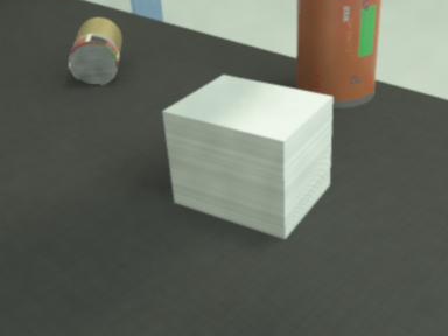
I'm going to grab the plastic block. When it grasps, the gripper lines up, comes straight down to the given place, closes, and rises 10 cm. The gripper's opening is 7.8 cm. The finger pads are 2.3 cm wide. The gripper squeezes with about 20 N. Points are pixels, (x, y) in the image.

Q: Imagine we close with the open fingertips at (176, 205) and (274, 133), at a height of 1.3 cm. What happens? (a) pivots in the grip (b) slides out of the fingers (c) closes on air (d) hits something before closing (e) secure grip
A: e
